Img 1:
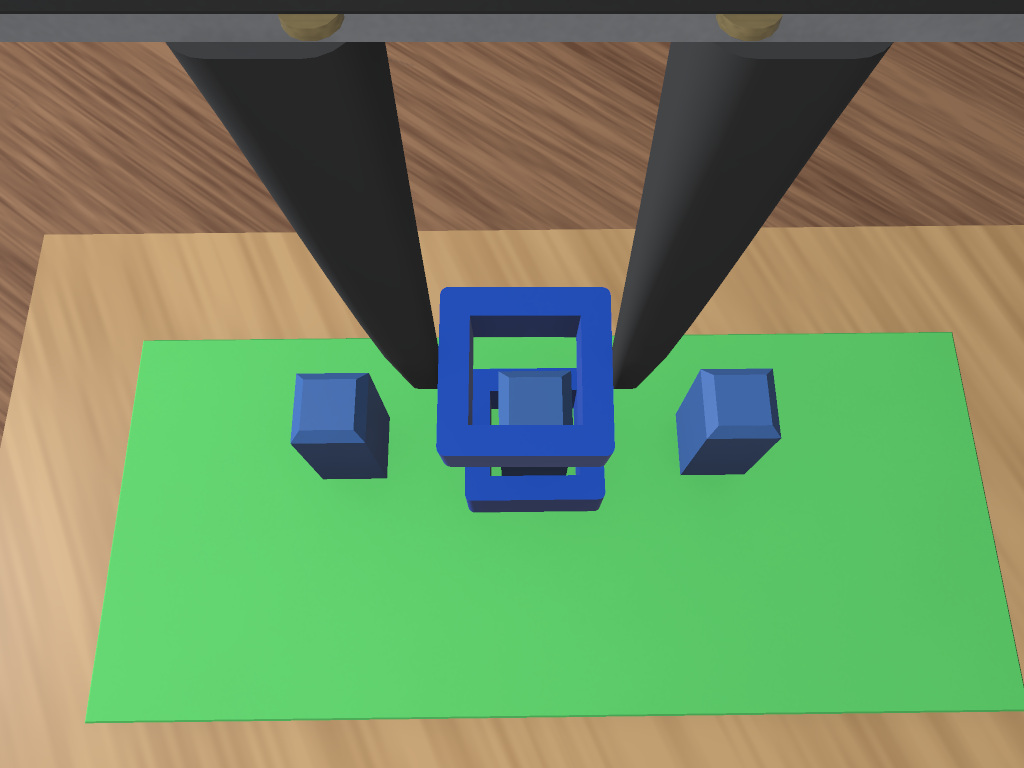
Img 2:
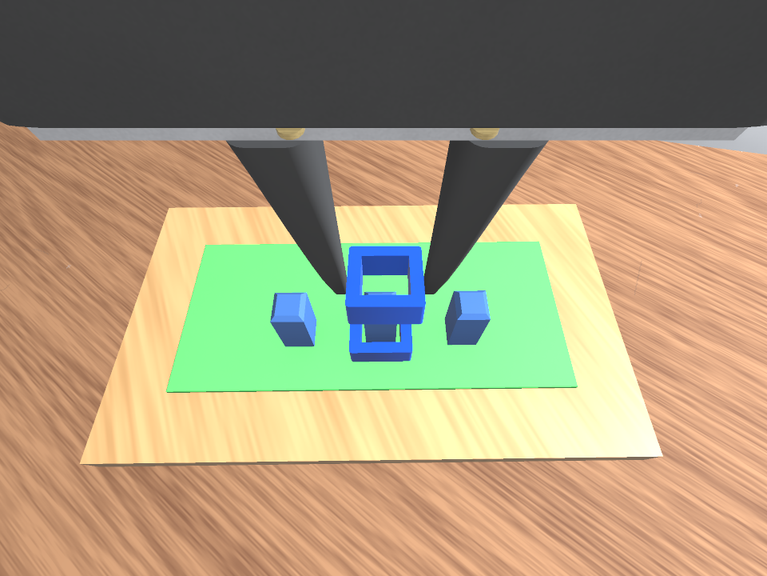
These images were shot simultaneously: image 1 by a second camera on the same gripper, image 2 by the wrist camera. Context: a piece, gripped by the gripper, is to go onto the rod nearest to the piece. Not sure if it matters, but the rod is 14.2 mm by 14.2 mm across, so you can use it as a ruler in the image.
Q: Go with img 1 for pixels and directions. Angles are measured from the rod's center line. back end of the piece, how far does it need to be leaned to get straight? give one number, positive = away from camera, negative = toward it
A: +6°
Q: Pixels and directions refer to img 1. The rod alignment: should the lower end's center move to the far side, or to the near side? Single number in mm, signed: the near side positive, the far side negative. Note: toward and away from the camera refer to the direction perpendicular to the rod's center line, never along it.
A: -0.2
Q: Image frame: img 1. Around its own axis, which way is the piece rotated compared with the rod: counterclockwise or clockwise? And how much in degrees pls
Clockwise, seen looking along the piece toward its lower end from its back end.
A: 1 degree clockwise
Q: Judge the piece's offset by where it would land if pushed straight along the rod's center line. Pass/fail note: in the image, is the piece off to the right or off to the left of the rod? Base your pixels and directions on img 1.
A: Off to the left
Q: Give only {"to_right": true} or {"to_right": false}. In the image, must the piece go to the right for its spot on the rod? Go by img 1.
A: {"to_right": true}
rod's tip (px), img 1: (535, 402)
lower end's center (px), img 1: (524, 387)
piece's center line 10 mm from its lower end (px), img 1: (525, 373)
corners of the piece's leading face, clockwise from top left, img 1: (446, 310), (603, 310), (607, 467), (442, 467)
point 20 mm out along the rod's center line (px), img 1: (537, 364)
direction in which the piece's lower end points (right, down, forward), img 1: [0.00, 0.25, 0.97]
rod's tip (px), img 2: (380, 303)
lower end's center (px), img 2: (385, 293)
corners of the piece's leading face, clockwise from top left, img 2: (351, 265), (419, 265), (423, 324), (347, 324)
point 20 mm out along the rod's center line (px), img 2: (379, 279)
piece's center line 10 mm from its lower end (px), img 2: (385, 278)
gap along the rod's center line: 8.8 mm
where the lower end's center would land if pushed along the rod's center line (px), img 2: (385, 303)
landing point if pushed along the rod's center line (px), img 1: (524, 402)
